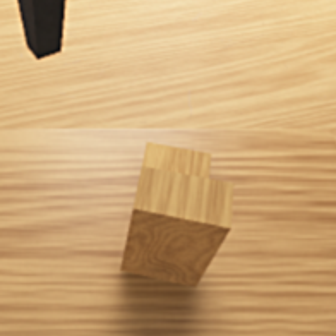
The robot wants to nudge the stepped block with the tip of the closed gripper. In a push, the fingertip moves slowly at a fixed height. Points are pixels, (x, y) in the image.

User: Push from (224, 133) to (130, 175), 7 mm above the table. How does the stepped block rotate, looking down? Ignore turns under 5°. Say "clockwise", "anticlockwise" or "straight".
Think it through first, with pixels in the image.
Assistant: In the image, it goes mostly left.
The center of mass is at (171, 219). Projected to the push's height, it's at (164, 237).
The push's line passes above the center of mass.
Pushing left, above the center of mass, turns it counterclockwise.
Answer: anticlockwise
